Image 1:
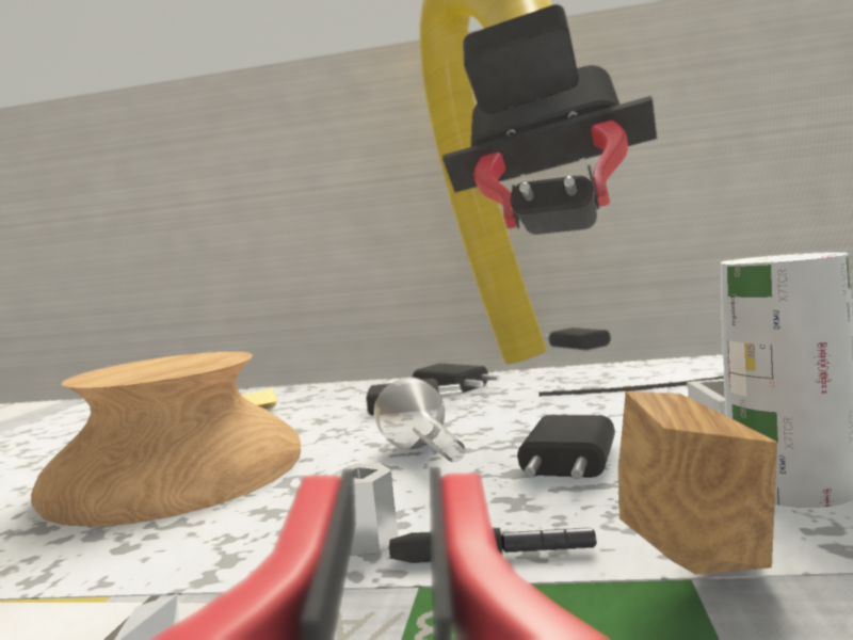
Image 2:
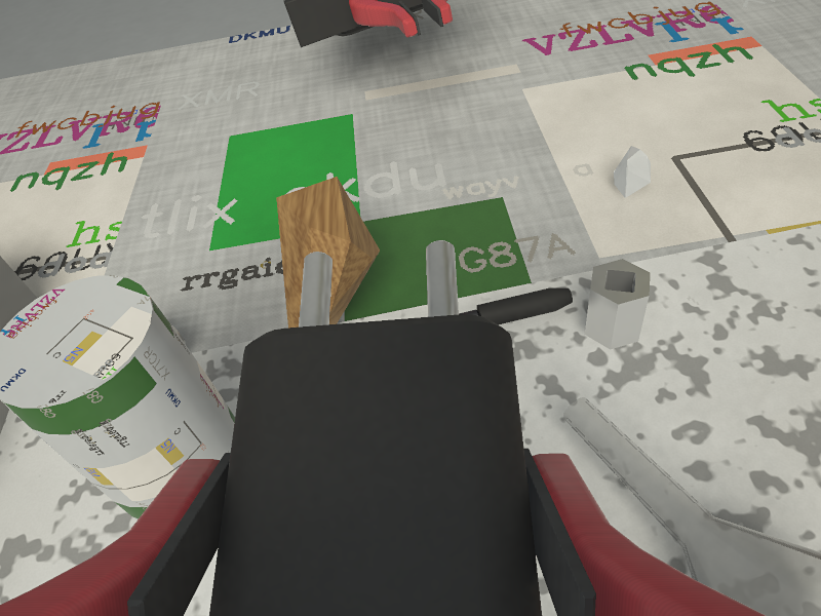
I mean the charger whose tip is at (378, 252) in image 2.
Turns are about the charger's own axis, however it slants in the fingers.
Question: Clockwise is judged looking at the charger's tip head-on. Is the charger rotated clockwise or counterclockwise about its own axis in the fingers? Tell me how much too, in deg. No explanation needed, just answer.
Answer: 8° clockwise
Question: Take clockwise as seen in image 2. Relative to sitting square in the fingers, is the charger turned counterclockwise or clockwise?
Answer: counterclockwise
